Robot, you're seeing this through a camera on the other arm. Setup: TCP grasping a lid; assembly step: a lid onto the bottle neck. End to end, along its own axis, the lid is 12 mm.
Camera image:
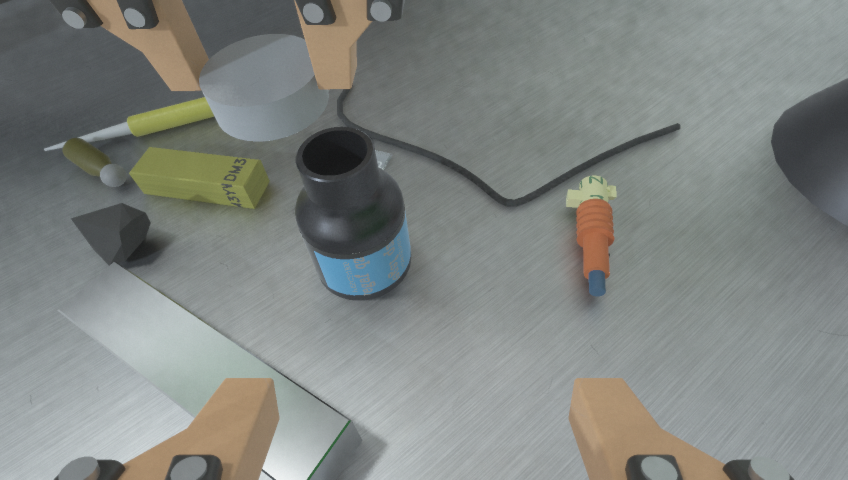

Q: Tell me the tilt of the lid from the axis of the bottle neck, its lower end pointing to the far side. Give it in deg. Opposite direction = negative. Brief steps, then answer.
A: Lower end at (273, 103)
10 mm back along its center line: (261, 72)
If it were straight, that would be at (261, 72)
The difference has a component of 0.2 px to the near side
At about 2.13 px/mm, that's 0.2 / 2.13 = 0.1 mm
Its back end leans asin(0.1 / 10) = 1° that way, so its lower end points to the far side
Answer: 1
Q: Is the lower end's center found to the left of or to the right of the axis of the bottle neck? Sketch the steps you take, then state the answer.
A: Lower end at (273, 103), bottle neck at (334, 152)
Gap along the axis ≈ 29.0 mm
Pushed straight on, it lands at (299, 176)
Its miss has a component of 40.7 px left
Scale that way ≈ 3.05 px/mm
Offset = 40.7 / 3.05 = 13.3 mm
Answer: left
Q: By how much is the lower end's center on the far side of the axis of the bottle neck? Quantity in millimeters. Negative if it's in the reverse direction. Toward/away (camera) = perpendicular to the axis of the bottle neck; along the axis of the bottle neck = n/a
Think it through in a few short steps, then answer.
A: Lower end at (273, 103), bottle neck at (334, 152)
Gap along the axis ≈ 29.0 mm
Pushed straight on, it lands at (299, 176)
Its miss has a component of 13.6 px to the near side
Scale that way ≈ 2.06 px/mm
Offset = 13.6 / 2.06 = 6.6 mm
Answer: -6.6
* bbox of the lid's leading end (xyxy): [216, 69, 329, 142]
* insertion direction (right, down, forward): [0.06, 0.60, 0.79]
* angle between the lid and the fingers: 0°
